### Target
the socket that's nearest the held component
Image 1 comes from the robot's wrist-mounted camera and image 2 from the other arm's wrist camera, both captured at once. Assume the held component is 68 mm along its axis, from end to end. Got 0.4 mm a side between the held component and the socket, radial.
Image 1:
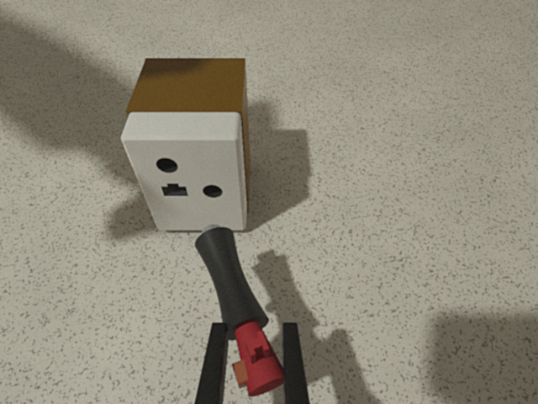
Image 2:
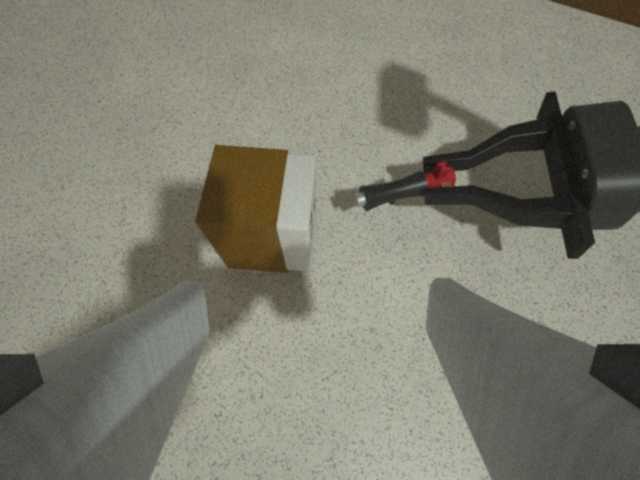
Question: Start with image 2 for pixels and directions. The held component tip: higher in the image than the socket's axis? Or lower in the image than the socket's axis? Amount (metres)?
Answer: 0.0048 m higher

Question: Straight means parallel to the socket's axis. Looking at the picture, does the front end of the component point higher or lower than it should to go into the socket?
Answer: lower

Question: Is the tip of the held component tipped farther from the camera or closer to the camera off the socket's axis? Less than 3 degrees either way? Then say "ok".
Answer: Closer

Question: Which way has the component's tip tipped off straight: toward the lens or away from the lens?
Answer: Toward the lens, by 11°.

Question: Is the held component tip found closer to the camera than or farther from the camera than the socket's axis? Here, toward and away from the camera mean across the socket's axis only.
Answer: Closer

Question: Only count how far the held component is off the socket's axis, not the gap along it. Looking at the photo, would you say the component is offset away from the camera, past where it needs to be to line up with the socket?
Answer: No
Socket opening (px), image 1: (212, 191)
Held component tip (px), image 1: (211, 230)
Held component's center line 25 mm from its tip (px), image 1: (228, 278)
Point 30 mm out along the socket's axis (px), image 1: (206, 242)
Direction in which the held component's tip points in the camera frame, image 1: [-0.37, -0.73, 0.57]
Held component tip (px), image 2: (355, 200)
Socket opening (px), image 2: (314, 204)
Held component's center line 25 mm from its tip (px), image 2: (391, 191)
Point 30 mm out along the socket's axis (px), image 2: (359, 208)
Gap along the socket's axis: 0.0273 m
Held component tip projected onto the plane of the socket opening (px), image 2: (314, 197)
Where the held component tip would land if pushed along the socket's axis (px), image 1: (216, 184)

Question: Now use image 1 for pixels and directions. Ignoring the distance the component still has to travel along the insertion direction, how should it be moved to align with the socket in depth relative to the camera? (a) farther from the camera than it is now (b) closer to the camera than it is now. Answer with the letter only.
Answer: a

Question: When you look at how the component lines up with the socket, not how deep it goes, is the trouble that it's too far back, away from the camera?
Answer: No
